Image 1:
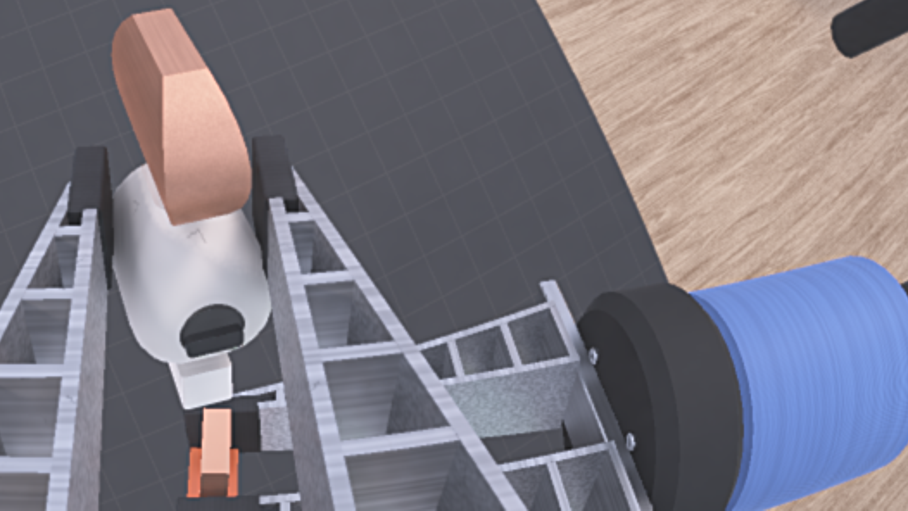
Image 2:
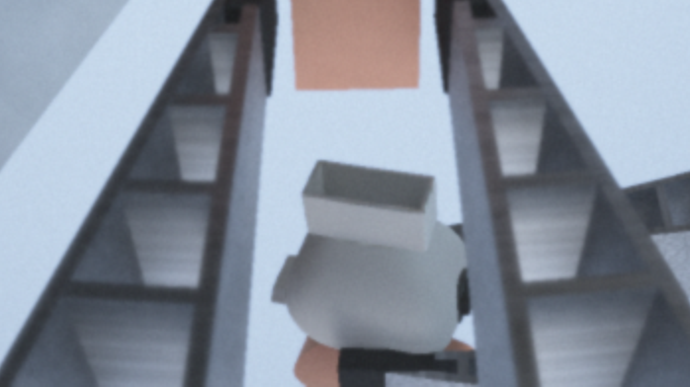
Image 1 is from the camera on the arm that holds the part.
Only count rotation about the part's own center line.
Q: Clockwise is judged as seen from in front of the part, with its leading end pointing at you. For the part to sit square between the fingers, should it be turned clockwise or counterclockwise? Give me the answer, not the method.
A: counterclockwise
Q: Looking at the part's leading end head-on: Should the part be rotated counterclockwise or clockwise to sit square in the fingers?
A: counterclockwise
